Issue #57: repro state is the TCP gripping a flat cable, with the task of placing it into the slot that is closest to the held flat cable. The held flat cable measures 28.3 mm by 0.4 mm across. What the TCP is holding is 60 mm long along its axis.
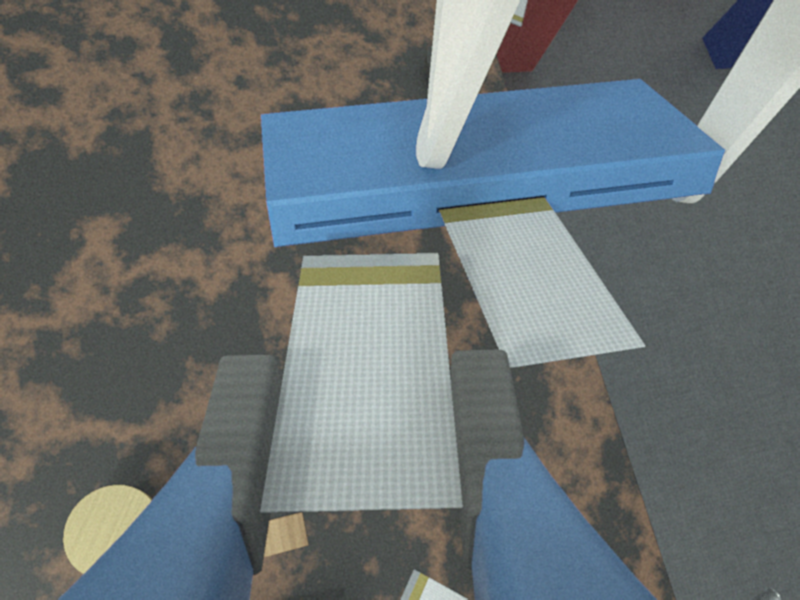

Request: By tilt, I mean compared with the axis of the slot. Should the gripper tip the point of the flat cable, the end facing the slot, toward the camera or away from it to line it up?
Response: Toward the camera

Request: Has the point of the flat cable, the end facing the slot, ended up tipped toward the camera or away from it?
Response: Away from it

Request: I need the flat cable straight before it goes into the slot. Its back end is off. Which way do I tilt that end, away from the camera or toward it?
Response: Away from the camera.

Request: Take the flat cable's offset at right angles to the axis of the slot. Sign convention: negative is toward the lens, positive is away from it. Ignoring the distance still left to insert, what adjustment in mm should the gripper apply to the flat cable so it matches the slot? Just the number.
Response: 8.8

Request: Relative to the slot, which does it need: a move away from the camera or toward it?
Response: away

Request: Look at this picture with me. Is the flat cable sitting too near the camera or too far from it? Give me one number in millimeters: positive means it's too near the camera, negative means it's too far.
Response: +8.8 mm

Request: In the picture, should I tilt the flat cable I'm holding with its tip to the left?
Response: Yes

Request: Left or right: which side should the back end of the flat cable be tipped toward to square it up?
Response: Right
